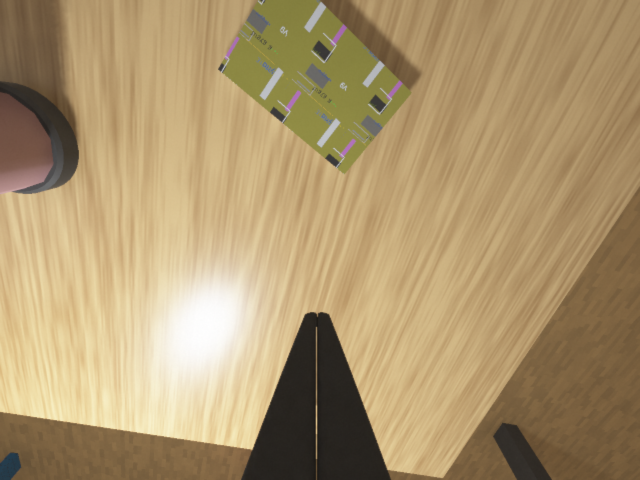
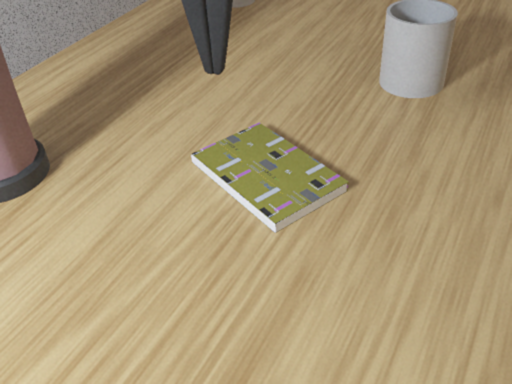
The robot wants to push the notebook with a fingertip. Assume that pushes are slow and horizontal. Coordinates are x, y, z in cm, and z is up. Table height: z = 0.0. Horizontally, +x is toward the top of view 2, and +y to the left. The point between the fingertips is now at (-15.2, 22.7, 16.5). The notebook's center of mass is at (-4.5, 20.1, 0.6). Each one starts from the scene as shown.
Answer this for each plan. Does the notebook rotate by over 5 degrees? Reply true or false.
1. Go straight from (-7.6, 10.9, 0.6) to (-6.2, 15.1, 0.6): false
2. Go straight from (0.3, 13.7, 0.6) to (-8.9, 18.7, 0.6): true
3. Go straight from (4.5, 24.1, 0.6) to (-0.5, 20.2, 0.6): true
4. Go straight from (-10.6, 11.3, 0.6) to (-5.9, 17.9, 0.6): false
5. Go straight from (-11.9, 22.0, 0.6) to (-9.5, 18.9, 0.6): true
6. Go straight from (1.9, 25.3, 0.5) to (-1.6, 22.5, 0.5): false
